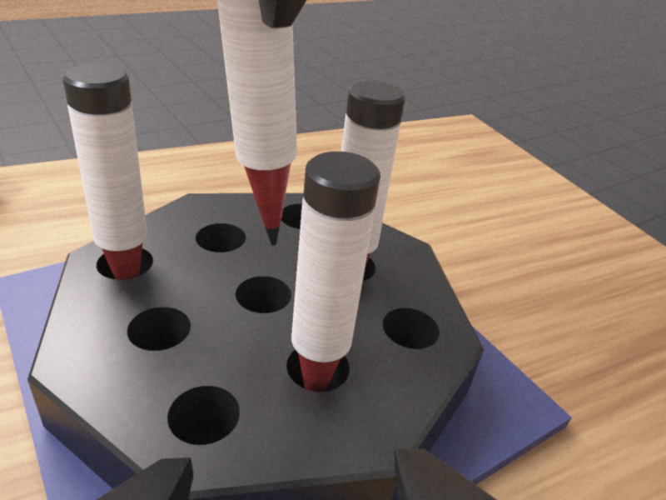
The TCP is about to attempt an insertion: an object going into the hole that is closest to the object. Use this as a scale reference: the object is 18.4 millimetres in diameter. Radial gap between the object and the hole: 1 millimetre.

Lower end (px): (273, 243)
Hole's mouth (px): (263, 294)
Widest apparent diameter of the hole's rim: 56 px
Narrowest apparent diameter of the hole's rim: 37 px
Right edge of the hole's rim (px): (291, 294)
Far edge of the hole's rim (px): (264, 276)
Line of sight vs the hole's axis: 48°
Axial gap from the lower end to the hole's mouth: 21.4 mm
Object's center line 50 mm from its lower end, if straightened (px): (280, 105)
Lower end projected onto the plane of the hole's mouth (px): (271, 290)
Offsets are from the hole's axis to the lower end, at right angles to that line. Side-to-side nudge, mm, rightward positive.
-2.8 mm
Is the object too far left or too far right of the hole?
right
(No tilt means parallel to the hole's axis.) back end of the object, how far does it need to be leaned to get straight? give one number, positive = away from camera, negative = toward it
+4°
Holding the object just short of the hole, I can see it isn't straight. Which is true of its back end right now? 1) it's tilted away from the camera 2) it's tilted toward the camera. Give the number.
2
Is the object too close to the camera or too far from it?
Too far
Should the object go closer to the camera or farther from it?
Closer
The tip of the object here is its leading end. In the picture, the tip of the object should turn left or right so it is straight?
left
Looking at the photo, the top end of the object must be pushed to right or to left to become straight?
right
